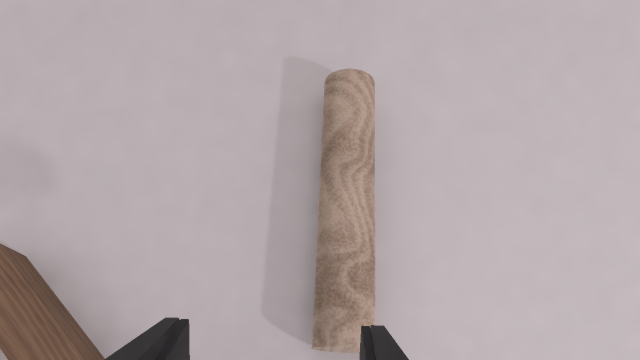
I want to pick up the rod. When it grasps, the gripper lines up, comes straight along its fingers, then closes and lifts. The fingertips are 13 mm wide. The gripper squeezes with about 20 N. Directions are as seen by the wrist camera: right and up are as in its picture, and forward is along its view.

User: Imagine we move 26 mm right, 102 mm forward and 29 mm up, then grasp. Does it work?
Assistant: No
